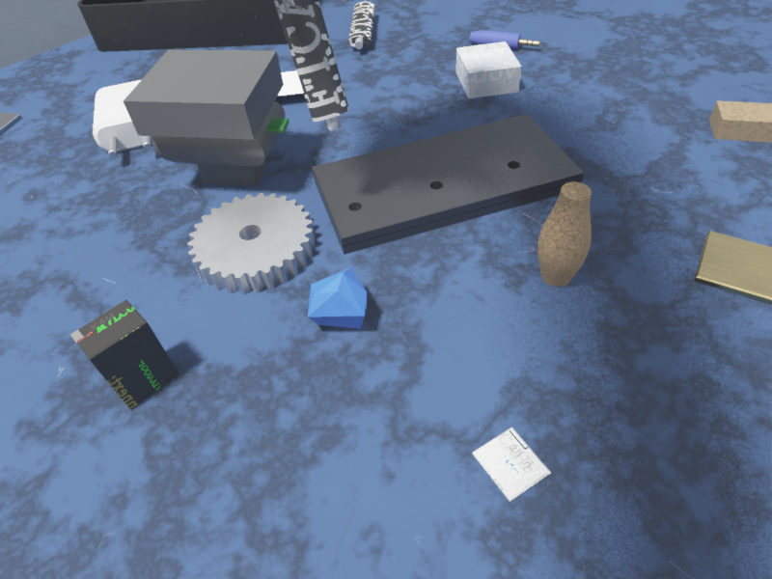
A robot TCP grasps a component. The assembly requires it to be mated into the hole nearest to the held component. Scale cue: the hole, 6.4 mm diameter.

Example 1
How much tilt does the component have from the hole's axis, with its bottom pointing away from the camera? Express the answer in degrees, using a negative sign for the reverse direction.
-16
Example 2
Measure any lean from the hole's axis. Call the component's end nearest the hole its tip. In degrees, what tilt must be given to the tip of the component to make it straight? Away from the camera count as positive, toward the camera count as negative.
+16°
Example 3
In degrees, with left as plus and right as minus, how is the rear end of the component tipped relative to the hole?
+8°
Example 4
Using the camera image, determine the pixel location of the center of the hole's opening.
(355, 206)
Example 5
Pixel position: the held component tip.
(335, 128)
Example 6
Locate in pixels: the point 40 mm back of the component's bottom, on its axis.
(304, 27)
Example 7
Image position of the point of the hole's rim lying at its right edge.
(361, 205)
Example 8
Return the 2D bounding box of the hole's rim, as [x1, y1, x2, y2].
[348, 202, 361, 211]
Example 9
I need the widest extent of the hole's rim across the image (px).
13 px
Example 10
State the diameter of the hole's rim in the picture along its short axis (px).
9 px
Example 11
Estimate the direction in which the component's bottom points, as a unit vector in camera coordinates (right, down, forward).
[0.24, 0.81, 0.54]
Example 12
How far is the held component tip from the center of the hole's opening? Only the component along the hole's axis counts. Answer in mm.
43 mm
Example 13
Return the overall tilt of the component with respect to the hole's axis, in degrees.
18 degrees
